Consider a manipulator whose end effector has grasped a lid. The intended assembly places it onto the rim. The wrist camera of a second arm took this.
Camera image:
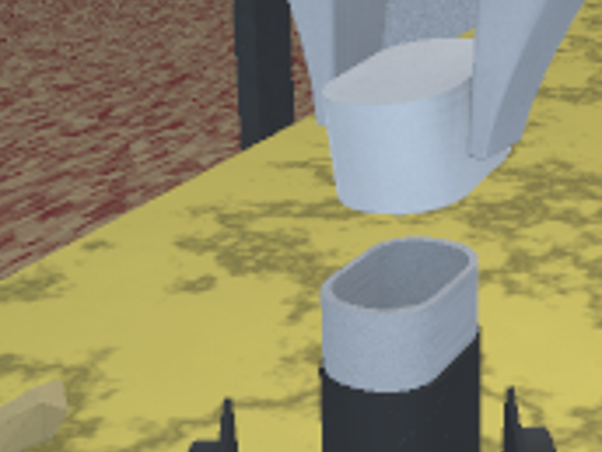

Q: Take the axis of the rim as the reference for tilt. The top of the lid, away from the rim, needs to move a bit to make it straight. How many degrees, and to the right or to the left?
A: 6° to the right

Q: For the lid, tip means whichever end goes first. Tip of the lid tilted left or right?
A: Right

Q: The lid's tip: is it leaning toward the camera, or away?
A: away

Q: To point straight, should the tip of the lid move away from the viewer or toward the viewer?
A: toward

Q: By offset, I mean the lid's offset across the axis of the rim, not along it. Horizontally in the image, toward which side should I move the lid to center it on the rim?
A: The left.
